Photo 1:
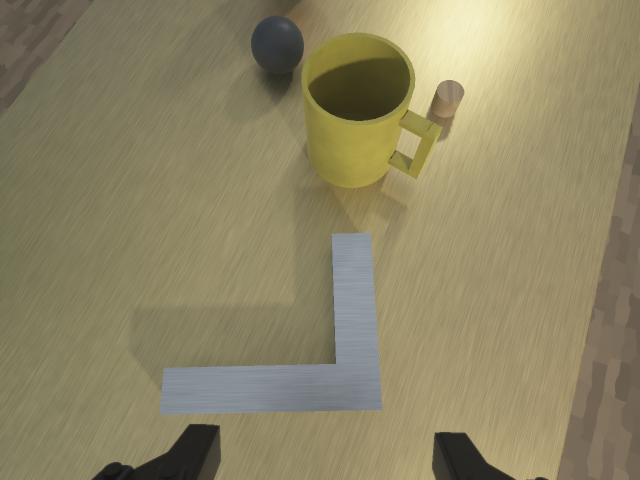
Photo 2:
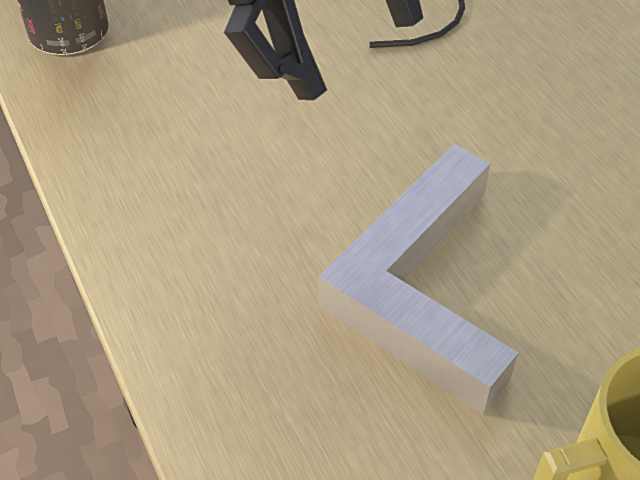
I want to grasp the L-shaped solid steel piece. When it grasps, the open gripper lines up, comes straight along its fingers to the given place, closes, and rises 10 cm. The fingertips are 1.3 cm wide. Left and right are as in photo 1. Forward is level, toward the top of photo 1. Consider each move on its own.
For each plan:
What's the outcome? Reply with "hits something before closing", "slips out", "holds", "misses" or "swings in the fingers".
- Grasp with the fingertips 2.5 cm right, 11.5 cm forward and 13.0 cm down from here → misses
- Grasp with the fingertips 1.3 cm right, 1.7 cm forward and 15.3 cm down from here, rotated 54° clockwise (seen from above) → slips out
